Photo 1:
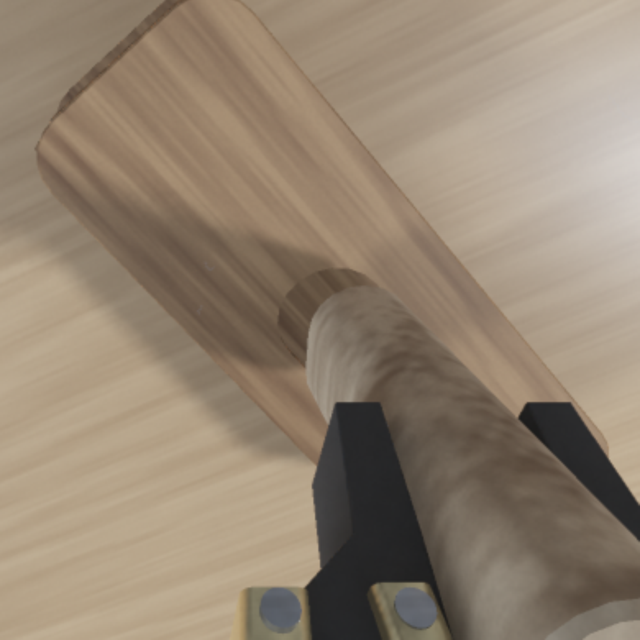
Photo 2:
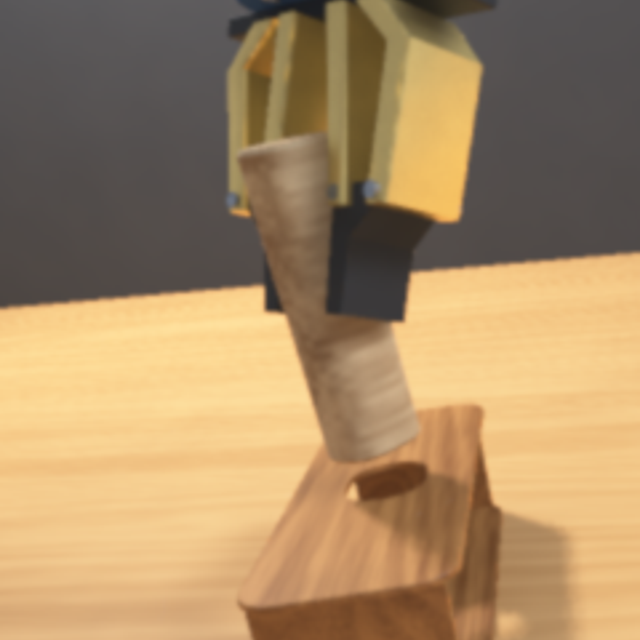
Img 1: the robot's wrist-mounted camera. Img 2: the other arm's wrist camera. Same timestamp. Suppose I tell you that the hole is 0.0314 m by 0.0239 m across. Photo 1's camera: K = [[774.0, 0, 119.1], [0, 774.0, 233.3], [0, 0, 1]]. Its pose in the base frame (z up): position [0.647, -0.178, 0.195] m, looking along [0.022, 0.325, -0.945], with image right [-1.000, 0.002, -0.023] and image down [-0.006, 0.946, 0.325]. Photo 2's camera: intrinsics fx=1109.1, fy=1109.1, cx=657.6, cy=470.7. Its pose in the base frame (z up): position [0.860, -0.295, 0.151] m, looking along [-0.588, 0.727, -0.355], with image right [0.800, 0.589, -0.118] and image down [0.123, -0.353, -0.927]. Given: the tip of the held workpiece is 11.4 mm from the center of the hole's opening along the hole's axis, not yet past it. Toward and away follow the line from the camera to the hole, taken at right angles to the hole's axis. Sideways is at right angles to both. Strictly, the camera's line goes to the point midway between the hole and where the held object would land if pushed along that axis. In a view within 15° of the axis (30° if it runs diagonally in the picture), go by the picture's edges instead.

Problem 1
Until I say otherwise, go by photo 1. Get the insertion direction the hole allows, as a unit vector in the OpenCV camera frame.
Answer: [0.02, -0.33, 0.95]

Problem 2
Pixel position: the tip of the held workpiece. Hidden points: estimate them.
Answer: (357,349)

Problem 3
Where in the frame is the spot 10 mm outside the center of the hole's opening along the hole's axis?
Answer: (355,352)

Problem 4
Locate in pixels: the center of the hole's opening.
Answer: (343,330)

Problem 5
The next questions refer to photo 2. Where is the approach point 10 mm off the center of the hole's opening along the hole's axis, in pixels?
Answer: (380,448)

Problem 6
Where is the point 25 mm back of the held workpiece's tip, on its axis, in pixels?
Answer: (352,365)

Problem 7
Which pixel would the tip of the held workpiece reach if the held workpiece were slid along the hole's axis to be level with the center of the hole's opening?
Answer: (384,482)

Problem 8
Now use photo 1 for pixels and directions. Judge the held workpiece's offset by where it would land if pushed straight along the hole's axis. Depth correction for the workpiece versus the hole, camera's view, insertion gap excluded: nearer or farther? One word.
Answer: farther

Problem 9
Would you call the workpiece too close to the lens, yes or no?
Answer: Yes

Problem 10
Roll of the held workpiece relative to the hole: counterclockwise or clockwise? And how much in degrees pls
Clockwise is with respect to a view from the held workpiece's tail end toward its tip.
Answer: 42° clockwise

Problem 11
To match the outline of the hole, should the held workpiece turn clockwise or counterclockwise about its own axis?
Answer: counterclockwise

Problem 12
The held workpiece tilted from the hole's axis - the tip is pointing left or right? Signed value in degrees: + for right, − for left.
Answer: -3

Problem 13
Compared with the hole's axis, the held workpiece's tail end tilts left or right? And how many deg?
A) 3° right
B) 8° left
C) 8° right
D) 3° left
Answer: A

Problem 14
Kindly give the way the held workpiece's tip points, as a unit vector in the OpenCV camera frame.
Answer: [0.00, -0.27, 0.96]

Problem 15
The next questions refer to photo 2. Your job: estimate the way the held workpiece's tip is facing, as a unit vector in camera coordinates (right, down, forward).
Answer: [0.17, 0.91, 0.38]

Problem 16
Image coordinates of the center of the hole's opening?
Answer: (387,480)

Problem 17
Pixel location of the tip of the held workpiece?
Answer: (376,446)

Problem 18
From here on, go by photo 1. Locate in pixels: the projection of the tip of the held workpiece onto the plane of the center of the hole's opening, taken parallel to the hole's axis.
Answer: (343,324)

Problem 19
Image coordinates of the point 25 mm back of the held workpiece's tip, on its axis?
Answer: (399,409)

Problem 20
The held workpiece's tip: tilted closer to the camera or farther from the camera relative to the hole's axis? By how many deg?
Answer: 2° farther

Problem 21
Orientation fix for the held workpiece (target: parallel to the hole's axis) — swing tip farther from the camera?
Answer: no

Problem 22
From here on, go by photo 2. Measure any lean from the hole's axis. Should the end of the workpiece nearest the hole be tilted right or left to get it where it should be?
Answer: left

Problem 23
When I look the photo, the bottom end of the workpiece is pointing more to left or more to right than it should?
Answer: right

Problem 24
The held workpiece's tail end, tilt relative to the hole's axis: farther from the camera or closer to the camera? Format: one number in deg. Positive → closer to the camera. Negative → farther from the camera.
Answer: 1

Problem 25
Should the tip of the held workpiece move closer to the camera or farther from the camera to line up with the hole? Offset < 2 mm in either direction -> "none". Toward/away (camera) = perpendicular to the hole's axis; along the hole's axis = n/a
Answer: none

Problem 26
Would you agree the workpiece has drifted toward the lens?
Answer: Yes
